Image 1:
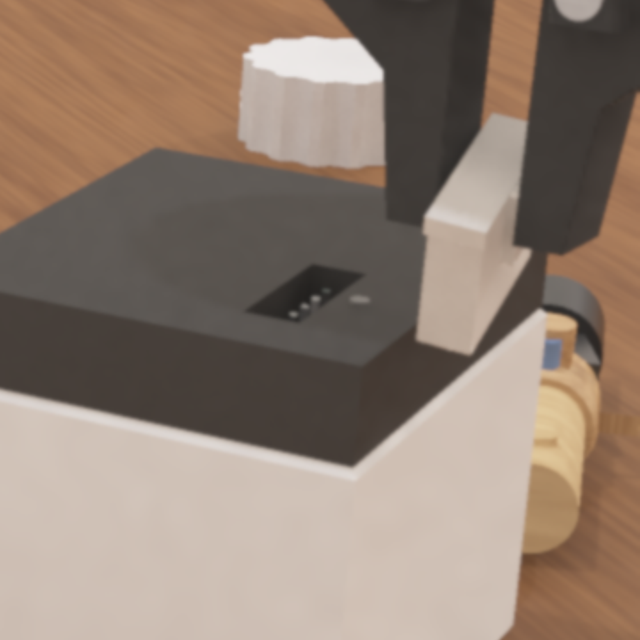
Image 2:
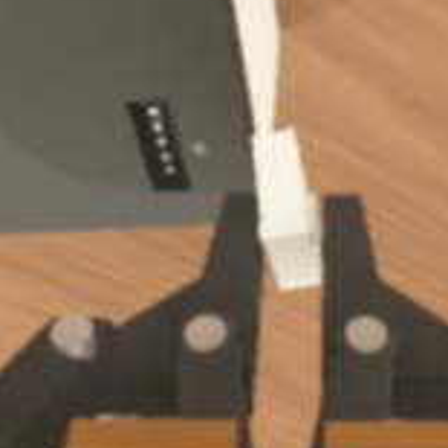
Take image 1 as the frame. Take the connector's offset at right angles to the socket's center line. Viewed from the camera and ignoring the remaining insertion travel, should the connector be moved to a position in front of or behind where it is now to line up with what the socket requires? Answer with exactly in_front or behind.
behind
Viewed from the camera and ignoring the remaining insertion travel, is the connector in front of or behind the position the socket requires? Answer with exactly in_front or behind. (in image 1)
in_front
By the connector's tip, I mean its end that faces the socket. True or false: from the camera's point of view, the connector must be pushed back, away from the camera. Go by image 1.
True
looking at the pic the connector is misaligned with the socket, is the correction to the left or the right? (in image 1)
to the left
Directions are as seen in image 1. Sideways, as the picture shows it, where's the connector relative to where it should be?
Too far right
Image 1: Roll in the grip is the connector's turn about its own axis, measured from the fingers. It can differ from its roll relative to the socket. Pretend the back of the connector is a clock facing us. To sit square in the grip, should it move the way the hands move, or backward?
It should move the way the hands move, 5°.
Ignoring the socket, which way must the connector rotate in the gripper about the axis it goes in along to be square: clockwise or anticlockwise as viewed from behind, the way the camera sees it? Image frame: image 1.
clockwise
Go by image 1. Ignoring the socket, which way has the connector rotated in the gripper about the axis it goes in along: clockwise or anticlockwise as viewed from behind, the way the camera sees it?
anticlockwise
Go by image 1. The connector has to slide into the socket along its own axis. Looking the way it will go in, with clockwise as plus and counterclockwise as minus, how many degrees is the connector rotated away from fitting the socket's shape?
-2°
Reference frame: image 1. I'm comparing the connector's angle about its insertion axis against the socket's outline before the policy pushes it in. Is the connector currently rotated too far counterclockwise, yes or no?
Yes.
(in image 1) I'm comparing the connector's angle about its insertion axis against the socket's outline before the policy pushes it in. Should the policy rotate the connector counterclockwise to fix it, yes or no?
No.
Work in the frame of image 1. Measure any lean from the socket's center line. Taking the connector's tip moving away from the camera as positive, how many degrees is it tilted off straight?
18°
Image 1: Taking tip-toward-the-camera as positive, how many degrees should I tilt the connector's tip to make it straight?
18 degrees
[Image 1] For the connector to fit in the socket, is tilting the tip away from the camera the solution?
No
